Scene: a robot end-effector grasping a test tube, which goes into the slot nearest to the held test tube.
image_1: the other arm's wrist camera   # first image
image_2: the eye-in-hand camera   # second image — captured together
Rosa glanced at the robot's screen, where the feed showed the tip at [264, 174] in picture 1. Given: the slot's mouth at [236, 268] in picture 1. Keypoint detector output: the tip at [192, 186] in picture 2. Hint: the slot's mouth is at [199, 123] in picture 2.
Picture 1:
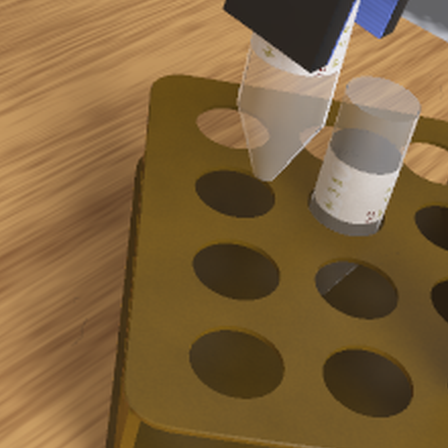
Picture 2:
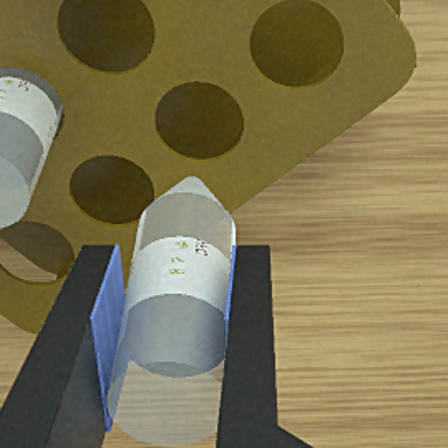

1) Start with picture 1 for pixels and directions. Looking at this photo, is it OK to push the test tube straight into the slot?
Yes. It's lined up and straight, so push it straight in.

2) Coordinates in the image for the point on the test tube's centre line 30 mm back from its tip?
[293, 65]

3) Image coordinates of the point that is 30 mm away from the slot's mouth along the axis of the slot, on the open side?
[263, 174]

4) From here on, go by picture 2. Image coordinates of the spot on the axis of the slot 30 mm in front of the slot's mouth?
[192, 186]

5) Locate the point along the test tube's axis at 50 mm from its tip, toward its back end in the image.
[176, 334]

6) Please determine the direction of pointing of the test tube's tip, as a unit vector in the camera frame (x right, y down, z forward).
[-0.03, -0.64, 0.77]

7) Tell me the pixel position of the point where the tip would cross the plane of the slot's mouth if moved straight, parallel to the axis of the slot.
[199, 122]

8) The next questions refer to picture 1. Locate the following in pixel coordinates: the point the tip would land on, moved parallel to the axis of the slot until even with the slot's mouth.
[237, 269]

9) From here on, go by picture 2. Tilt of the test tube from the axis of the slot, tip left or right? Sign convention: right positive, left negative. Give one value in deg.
0
